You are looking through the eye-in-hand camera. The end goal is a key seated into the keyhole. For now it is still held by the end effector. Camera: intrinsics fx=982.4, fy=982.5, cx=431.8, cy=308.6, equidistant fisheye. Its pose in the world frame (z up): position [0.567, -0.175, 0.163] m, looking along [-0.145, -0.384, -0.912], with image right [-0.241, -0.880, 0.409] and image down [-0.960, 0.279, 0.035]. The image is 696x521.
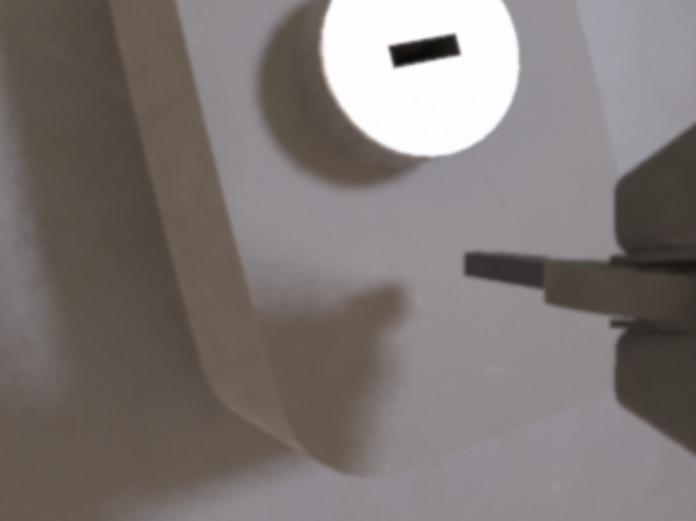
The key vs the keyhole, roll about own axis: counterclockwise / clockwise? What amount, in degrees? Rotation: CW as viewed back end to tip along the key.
clockwise, 16.2°
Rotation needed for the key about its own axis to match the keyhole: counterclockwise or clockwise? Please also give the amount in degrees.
counterclockwise, 16.2°
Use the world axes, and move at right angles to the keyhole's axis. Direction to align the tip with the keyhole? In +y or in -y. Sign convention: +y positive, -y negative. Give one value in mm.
0
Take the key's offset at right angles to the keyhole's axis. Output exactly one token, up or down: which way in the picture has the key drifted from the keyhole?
down
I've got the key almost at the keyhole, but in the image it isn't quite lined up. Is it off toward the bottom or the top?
bottom
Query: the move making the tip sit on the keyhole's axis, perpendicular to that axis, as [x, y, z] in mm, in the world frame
[25.1, -0.3, 0.0]
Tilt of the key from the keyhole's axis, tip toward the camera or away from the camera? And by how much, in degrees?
toward, 0.7°
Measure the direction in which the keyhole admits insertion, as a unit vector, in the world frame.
[0.00, 0.00, -1.00]
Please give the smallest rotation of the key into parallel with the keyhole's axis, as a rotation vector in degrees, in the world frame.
[-1, 5, 0]
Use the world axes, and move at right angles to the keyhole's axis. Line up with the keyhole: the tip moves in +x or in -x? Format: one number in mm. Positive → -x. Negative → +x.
-25
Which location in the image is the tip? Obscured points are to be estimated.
(485, 262)
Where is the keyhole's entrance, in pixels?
(425, 50)
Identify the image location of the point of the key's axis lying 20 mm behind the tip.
(587, 277)
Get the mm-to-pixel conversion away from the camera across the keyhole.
7.9
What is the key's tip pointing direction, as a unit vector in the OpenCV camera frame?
[-0.44, -0.11, 0.89]
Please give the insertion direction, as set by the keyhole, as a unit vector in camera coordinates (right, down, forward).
[-0.41, -0.04, 0.91]
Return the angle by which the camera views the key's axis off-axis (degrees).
29.4°
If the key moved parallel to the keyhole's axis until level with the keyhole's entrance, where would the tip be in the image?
(475, 263)
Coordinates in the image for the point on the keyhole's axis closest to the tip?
(434, 45)
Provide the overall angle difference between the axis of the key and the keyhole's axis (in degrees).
4.9°
